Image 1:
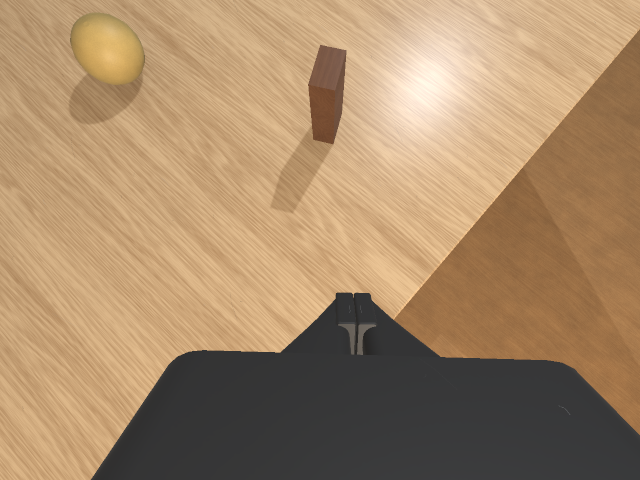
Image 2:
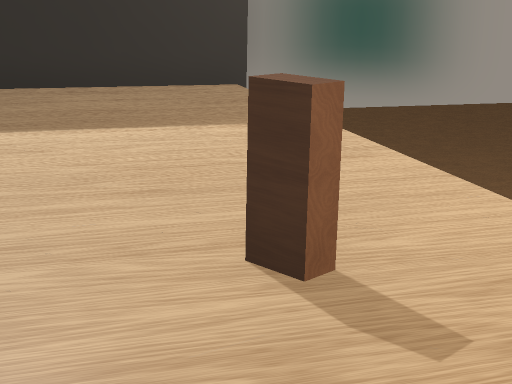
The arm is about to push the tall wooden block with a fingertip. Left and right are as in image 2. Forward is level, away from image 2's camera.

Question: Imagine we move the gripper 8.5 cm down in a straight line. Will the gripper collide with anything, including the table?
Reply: No
